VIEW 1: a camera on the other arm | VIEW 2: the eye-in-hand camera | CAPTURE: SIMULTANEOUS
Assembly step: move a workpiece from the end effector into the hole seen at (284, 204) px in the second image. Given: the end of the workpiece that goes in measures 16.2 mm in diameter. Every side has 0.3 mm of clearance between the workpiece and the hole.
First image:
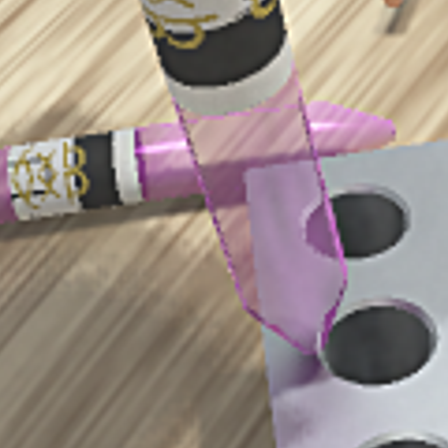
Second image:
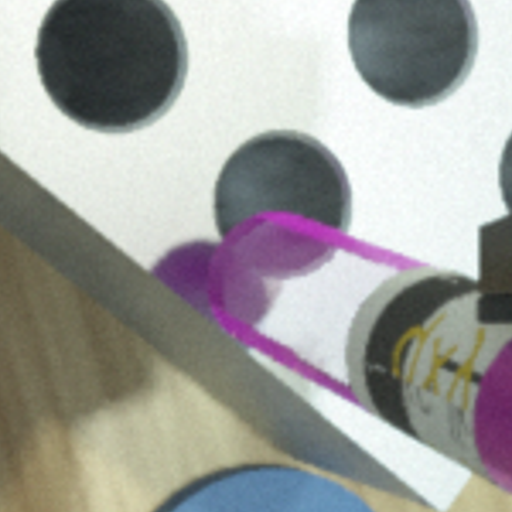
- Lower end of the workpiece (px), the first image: (312, 344)
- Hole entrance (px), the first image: (376, 340)
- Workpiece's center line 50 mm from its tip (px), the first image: (240, 104)
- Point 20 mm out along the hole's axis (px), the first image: (365, 244)
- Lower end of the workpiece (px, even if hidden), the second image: (232, 261)
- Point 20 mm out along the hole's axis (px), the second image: (347, 206)
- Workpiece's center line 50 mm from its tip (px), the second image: (397, 337)
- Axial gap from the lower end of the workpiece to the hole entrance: 0.4 mm
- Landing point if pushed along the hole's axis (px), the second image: (231, 261)
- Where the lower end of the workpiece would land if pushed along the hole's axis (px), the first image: (312, 346)
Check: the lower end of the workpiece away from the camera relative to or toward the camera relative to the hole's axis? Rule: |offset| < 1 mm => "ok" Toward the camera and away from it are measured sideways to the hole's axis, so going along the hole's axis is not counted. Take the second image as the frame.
Toward
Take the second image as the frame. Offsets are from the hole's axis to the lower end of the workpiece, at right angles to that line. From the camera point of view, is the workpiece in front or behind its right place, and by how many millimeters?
In front, 6.4 mm
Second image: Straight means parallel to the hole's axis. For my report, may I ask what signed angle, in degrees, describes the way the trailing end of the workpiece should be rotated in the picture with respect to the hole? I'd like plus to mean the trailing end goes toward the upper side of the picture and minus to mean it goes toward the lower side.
+6°
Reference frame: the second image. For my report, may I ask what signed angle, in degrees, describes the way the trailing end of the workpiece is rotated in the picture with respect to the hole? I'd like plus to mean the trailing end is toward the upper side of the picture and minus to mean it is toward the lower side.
-6°
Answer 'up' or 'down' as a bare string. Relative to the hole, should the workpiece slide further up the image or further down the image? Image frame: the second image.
up
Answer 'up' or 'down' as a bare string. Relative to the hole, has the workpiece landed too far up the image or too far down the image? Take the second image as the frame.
down
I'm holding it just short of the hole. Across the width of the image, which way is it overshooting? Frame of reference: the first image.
To the left.
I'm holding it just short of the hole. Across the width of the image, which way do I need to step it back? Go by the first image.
To the right.
